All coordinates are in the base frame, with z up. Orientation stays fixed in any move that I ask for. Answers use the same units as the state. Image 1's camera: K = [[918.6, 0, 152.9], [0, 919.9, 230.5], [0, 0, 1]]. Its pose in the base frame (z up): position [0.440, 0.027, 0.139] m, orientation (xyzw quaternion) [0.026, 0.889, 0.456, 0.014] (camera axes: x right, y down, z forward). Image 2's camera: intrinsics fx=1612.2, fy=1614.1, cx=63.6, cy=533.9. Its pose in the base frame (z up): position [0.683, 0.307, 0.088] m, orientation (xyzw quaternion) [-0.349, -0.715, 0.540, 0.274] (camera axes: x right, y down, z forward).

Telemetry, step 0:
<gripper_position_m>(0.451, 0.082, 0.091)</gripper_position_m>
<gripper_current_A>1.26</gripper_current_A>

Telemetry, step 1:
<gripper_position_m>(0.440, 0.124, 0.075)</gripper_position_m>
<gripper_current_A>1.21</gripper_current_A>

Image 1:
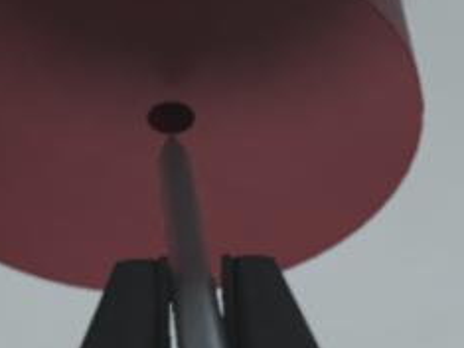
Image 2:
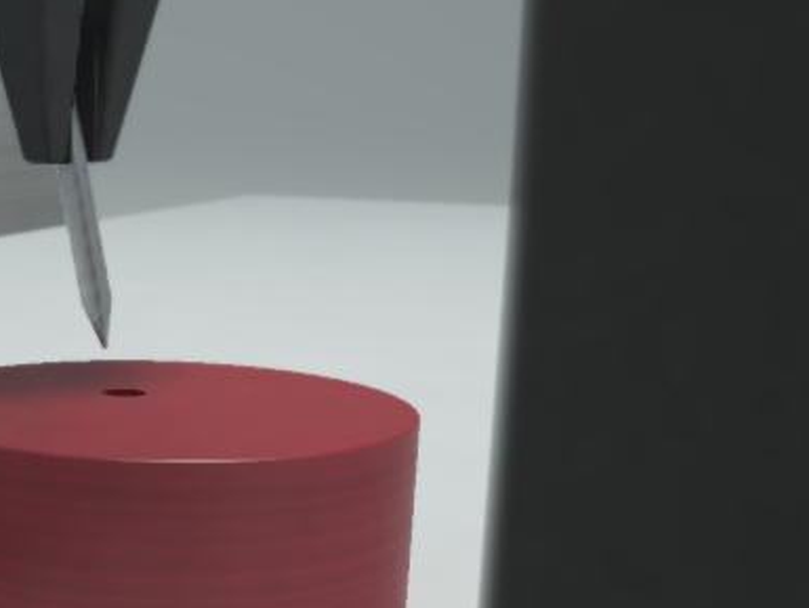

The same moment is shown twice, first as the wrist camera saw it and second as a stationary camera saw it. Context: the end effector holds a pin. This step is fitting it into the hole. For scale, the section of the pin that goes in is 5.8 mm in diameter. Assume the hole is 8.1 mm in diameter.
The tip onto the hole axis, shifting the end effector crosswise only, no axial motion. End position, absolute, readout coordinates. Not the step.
(0.440, 0.128, 0.075)

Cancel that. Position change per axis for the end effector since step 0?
(-0.011, 0.042, -0.016)

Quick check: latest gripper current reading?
1.21 A
